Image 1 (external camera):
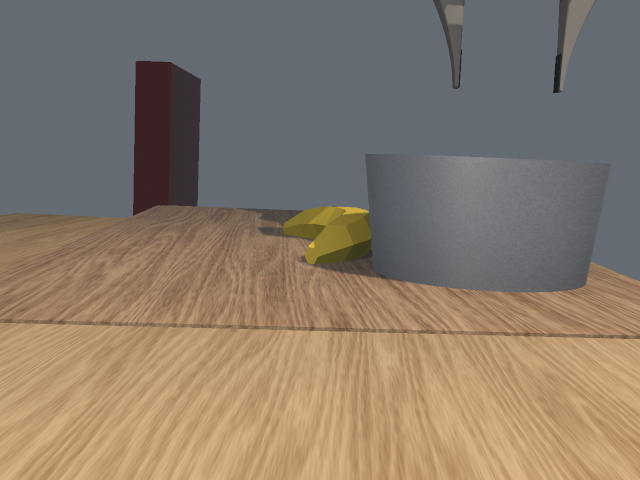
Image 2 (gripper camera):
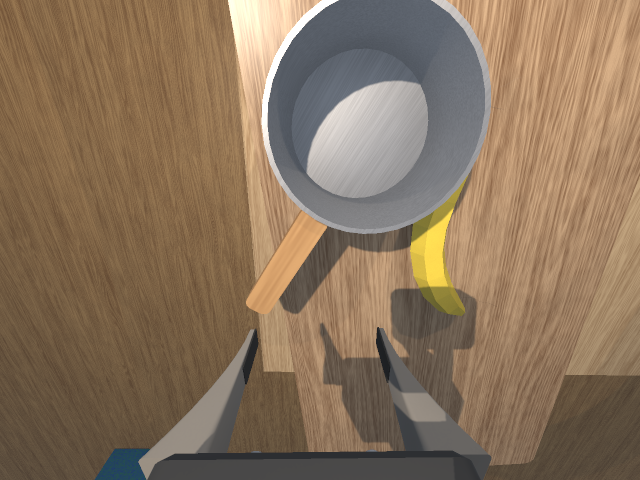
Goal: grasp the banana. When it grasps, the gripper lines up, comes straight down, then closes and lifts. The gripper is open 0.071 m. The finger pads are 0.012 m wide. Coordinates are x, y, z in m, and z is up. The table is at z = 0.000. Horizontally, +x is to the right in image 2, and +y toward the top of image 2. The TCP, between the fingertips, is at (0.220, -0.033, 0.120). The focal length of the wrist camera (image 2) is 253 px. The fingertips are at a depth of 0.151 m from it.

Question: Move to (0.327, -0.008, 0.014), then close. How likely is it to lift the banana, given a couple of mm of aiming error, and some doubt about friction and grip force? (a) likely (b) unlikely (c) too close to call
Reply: c

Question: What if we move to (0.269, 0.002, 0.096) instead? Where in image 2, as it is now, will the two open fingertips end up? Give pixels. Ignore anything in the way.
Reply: (339, 265) and (451, 263)

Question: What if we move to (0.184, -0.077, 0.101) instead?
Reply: (220, 363) and (317, 362)

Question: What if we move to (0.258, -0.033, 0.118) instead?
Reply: (320, 334) and (438, 332)

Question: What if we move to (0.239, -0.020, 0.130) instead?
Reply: (287, 330) and (418, 329)
